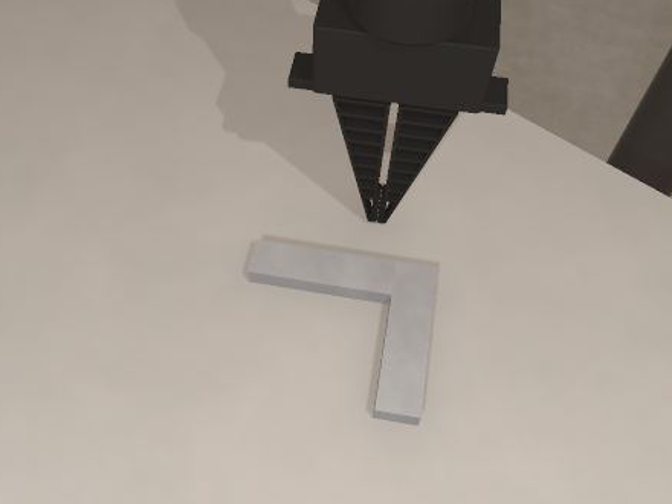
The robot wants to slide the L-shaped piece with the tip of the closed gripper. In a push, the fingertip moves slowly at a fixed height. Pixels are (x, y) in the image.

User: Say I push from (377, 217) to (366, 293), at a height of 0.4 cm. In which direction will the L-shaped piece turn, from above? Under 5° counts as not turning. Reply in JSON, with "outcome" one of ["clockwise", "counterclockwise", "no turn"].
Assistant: {"outcome": "no turn"}
